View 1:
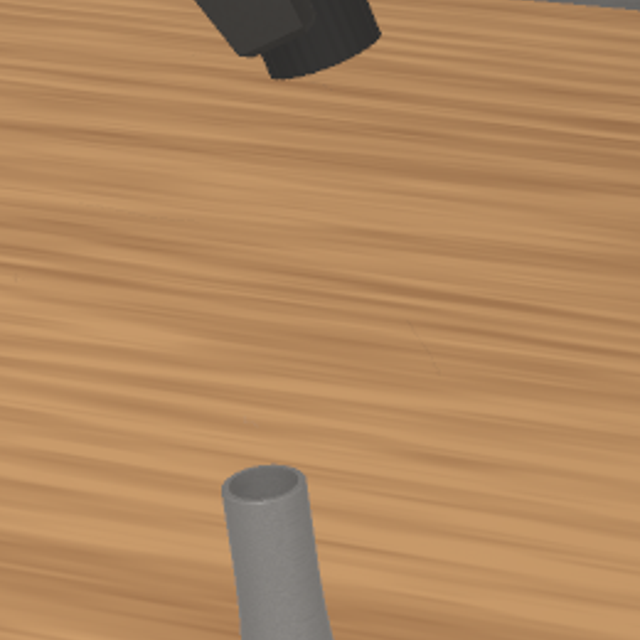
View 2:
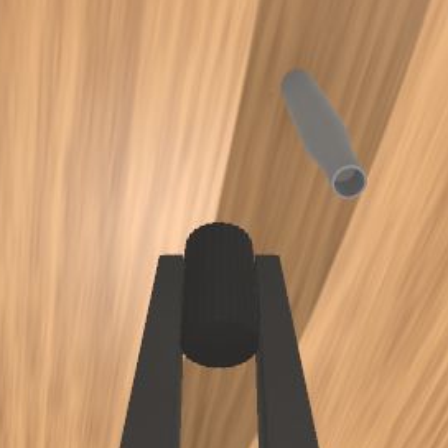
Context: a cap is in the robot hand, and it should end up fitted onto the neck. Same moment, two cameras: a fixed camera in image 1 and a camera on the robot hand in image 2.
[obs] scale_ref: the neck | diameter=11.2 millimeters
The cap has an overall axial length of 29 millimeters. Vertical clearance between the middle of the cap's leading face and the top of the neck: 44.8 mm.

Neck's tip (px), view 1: [263, 483]
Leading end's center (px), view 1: [325, 54]
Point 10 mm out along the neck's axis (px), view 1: [253, 414]
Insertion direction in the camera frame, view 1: [0.05, 0.88, 0.47]
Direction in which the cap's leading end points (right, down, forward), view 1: [0.31, 0.86, 0.40]
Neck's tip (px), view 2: [349, 182]
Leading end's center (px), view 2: [218, 247]
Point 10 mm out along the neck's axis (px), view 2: [356, 195]
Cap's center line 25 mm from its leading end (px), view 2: [219, 330]
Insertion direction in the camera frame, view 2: [0.00, -0.51, 0.86]
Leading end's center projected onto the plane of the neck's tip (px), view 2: [219, 179]
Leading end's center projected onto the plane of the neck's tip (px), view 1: [364, 354]

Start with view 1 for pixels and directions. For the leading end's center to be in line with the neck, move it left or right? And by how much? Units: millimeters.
Left, 15.9 mm

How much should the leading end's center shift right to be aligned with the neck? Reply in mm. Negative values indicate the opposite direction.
-15.9

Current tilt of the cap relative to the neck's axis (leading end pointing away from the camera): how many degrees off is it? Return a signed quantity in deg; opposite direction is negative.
-6

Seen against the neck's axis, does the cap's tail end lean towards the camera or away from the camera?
Away

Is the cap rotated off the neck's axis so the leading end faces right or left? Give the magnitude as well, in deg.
Right, 15°

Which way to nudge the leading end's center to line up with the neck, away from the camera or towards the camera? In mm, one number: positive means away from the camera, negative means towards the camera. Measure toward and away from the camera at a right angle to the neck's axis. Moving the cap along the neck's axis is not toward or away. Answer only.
-36.6

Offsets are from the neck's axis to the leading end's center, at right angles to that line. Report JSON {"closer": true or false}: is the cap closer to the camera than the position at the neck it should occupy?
{"closer": false}
